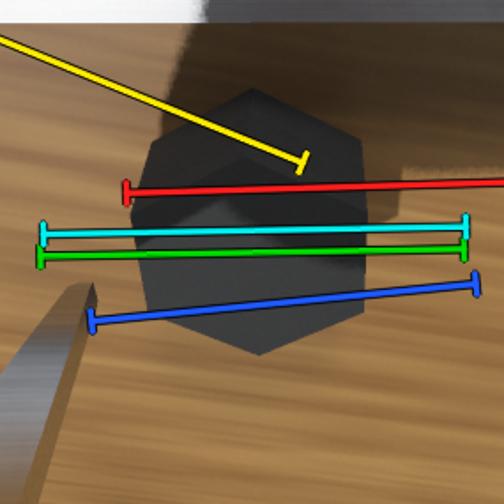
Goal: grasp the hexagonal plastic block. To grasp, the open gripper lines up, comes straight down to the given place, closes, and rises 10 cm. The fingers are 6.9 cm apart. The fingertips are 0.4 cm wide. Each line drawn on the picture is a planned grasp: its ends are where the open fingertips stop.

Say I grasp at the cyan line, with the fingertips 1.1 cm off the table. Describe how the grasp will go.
It's held firmly, and lifts cleanly.
